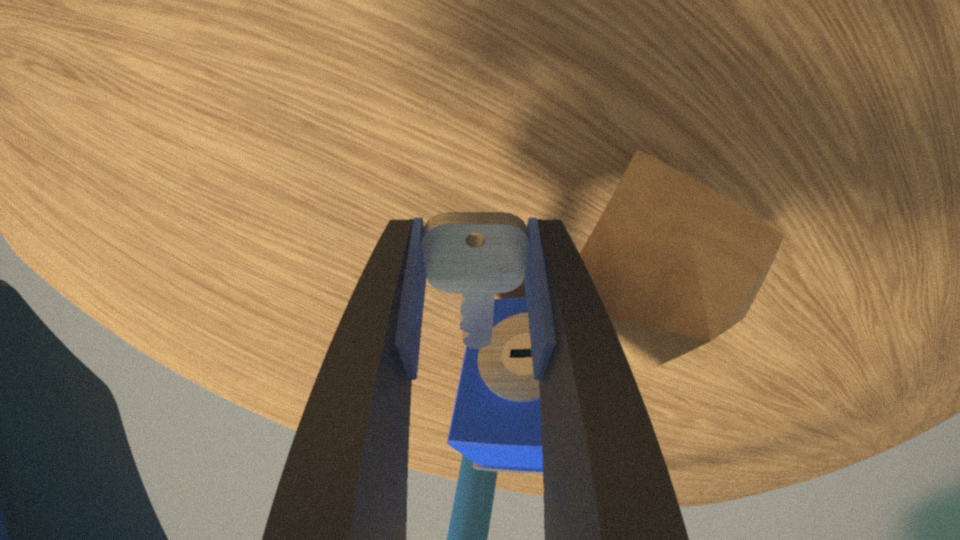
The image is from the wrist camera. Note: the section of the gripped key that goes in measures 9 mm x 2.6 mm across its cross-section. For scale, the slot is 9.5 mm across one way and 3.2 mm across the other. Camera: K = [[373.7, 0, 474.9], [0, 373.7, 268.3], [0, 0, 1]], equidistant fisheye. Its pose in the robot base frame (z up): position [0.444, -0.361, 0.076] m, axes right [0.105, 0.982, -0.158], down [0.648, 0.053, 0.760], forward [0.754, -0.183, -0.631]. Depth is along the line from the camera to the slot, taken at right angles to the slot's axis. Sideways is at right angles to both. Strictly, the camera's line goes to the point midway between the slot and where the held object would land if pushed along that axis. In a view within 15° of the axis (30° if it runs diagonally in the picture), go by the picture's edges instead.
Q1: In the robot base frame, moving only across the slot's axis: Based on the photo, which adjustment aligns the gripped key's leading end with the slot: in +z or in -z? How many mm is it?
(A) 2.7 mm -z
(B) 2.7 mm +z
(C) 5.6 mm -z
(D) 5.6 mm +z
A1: A
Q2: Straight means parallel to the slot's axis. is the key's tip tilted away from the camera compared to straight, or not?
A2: yes
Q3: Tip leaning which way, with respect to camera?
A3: Away from the camera.
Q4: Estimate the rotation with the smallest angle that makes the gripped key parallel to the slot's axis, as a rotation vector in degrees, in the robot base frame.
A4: [0, 1, 18]
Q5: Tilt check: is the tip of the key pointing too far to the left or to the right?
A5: left
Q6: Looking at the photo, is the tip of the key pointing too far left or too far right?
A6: It's pointing too far left.
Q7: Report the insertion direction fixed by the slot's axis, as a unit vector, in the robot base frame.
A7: [0.98, 0.20, 0.00]
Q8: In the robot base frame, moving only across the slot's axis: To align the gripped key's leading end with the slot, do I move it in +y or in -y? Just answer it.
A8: +y
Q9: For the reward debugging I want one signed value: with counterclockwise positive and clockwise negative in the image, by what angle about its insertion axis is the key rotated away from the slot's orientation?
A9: 9°
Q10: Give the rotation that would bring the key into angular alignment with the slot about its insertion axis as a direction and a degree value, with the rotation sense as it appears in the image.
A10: clockwise 9 deg
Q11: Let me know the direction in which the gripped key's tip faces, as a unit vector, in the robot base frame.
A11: [0.99, -0.10, 0.02]
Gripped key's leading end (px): (475, 345)
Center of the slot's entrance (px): (524, 353)
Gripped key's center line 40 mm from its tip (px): (475, 250)
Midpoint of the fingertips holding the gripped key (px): (475, 239)
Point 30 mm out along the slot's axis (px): (500, 296)
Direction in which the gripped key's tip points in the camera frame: [0.00, 0.65, 0.76]
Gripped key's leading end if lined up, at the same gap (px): (517, 336)
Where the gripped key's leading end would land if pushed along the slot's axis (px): (485, 361)
